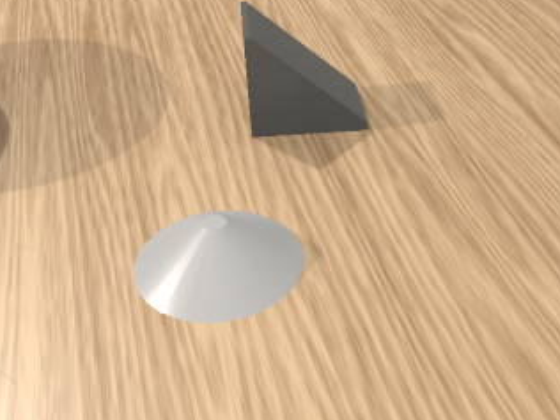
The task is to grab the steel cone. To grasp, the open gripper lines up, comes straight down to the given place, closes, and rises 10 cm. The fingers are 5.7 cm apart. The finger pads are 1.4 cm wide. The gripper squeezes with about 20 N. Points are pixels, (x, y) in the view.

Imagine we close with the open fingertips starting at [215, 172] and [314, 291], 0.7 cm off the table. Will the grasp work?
No
